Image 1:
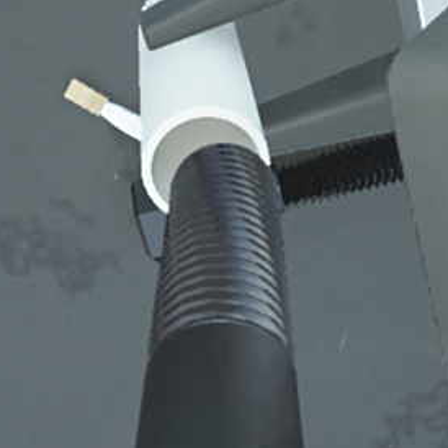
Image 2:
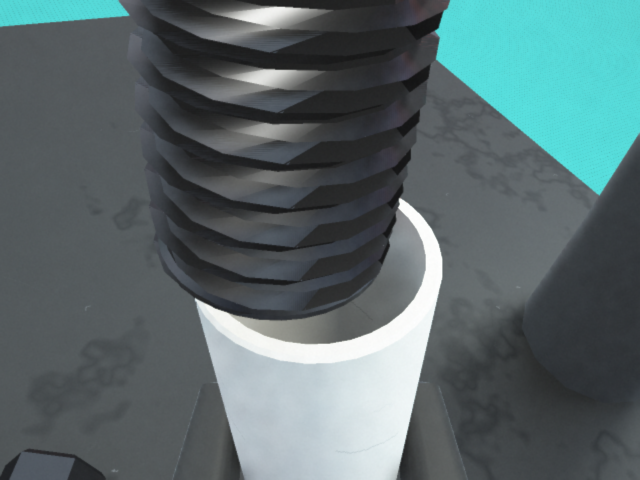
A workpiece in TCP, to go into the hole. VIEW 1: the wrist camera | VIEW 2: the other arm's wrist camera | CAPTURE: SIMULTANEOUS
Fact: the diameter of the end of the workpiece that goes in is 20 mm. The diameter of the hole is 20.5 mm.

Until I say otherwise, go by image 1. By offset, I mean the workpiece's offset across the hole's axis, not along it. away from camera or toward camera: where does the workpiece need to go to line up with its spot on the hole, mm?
toward camera, 3.1 mm
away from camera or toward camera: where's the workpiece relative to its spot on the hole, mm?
away from camera, 3.1 mm
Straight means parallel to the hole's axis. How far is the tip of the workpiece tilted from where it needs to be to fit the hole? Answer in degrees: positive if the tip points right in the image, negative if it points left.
+4°
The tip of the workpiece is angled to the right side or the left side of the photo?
It is angled to the right side.
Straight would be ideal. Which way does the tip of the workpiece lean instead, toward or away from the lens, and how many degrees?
Away from the lens, 6°
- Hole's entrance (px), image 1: (206, 169)
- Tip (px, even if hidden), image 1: (223, 192)
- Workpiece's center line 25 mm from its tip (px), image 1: (222, 255)
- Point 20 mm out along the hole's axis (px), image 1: (214, 224)
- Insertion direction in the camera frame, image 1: [-0.08, -0.62, 0.78]
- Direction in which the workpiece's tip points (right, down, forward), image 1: [0.01, -0.55, 0.83]
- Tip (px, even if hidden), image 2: (274, 237)
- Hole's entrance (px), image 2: (315, 251)
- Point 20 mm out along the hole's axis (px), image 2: (311, 50)
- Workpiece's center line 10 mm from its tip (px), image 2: (280, 137)
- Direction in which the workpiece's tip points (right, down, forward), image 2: [-0.10, 0.73, 0.67]
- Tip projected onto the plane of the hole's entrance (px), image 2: (277, 267)
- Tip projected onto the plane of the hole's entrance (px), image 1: (222, 182)
